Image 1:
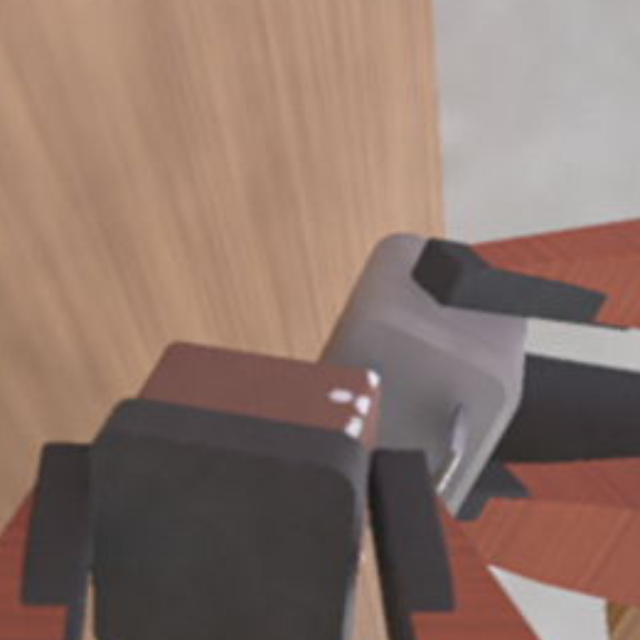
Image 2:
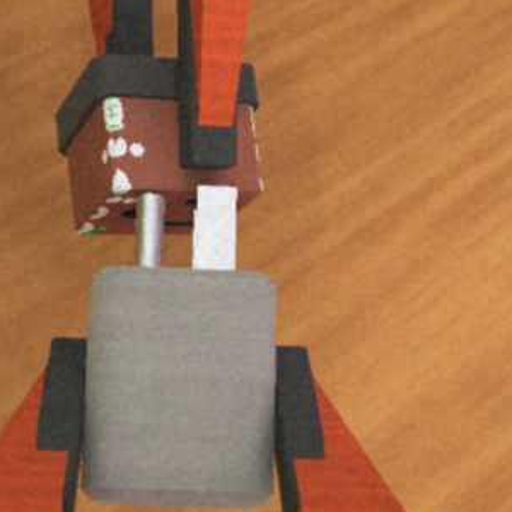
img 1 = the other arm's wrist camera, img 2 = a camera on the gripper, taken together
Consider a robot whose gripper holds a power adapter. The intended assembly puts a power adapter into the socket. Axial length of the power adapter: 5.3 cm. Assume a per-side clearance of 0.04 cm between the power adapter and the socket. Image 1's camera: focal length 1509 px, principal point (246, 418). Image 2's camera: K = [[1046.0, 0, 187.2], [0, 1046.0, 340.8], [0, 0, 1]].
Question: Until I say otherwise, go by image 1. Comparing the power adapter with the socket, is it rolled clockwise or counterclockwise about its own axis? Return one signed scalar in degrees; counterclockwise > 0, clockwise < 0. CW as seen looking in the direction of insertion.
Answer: 20
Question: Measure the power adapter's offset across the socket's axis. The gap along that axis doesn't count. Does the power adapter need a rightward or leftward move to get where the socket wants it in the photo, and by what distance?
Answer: Leftward, 14 mm
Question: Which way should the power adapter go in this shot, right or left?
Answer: It should go left.
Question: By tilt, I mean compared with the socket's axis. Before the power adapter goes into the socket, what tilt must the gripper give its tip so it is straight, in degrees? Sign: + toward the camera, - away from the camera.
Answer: -8°
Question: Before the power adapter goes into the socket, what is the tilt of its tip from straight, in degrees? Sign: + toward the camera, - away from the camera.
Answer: +8°
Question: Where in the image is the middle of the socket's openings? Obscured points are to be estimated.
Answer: (267, 455)
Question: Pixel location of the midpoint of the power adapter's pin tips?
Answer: (380, 481)
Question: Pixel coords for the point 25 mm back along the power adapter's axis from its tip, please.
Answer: (401, 405)
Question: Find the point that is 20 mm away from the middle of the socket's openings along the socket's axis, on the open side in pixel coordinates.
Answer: (301, 377)
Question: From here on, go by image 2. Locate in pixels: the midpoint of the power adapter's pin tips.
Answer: (184, 197)
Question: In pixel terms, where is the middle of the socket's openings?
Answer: (166, 213)
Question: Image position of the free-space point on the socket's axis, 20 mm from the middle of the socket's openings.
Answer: (179, 318)
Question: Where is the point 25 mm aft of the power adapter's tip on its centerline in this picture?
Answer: (180, 338)
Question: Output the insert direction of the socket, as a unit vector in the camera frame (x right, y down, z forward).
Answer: [-0.12, -0.98, 0.18]
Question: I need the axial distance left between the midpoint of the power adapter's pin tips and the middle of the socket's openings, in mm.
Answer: 2
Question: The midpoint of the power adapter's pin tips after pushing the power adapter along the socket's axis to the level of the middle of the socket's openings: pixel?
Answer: (183, 187)
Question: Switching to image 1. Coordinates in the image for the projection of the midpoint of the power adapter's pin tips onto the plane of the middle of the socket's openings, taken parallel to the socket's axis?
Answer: (378, 489)
